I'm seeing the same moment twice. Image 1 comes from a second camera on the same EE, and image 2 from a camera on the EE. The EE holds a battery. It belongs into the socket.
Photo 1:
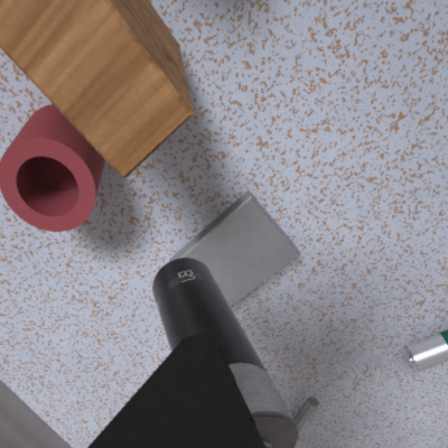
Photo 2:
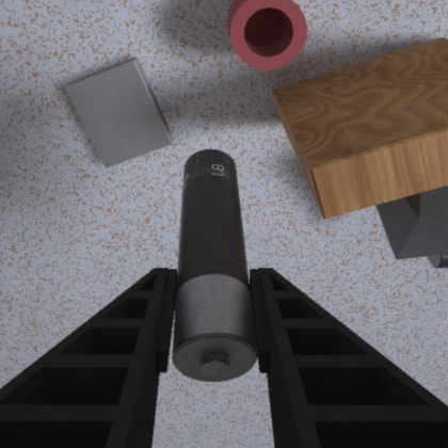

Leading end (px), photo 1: [182, 285]
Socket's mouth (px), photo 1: [48, 187]
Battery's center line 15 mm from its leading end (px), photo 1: [197, 320]
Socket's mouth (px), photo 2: [268, 32]
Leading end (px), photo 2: [210, 169]
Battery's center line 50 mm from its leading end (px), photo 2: [214, 360]
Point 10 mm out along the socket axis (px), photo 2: [272, 37]
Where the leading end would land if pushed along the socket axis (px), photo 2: [210, 117]
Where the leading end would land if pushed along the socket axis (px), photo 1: [177, 210]
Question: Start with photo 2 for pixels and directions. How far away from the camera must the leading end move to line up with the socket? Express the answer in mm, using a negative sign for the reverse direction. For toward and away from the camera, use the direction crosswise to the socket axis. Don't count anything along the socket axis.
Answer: -25.0
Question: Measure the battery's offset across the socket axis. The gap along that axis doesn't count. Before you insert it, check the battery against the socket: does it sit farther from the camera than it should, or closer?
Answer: Farther
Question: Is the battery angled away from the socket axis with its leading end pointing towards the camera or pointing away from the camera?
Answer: Towards
